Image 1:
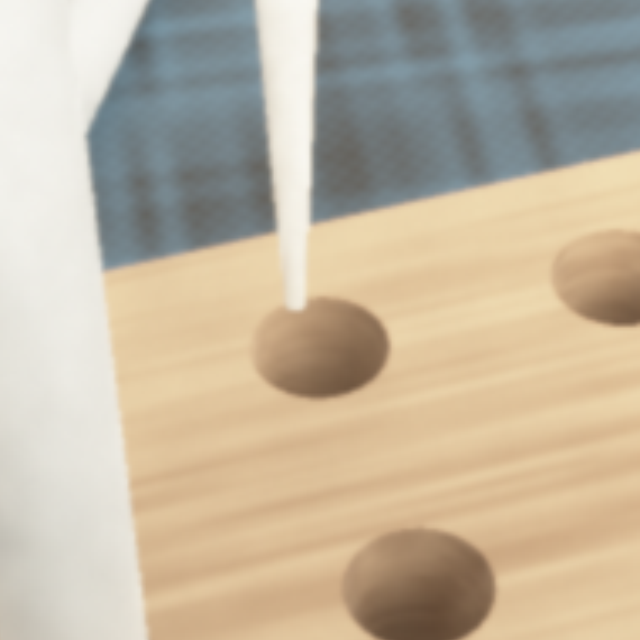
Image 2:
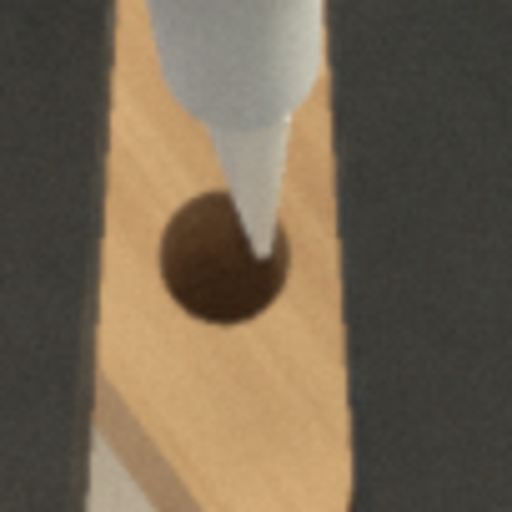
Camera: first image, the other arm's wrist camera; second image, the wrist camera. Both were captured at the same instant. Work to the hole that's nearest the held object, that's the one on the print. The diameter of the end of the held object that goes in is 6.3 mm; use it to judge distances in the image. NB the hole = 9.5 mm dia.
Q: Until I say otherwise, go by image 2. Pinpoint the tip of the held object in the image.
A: (262,247)
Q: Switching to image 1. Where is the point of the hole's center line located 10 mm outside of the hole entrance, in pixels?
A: (315,239)
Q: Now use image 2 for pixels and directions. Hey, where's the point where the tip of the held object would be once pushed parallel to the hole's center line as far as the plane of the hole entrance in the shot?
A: (261,264)
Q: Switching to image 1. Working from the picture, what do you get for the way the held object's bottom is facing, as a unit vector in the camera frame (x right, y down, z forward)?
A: [0.03, 0.73, 0.69]
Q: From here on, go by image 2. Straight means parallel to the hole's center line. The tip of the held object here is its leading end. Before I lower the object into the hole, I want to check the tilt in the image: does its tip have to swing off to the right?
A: No
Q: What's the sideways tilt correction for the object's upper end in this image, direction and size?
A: Right, 2°
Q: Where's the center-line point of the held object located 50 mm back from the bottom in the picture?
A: (242,71)
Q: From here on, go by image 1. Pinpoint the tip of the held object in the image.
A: (294,303)
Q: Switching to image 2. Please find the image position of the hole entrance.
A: (224,256)
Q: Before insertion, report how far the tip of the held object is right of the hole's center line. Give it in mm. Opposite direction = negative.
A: 3
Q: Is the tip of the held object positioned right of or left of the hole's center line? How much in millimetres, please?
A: right, 3 mm
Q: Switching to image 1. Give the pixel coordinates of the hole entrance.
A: (319,346)
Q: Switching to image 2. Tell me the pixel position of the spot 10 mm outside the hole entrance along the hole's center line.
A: (224,229)
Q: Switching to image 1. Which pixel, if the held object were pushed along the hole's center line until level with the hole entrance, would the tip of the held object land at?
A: (298,371)
